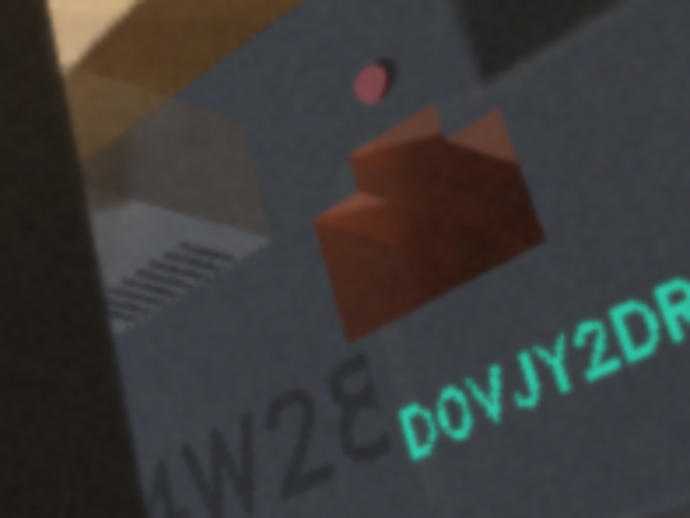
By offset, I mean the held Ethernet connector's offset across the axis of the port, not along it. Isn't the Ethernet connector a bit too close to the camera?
No
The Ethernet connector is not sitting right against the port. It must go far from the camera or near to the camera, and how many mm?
Near to the camera, by 4.0 mm.
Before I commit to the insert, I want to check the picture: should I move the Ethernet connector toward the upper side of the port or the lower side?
Move it toward the upper side in the picture.
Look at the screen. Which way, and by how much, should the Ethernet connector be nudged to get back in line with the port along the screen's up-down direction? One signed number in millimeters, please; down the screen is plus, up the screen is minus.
-3.5 mm
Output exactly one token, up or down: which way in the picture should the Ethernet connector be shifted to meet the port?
up
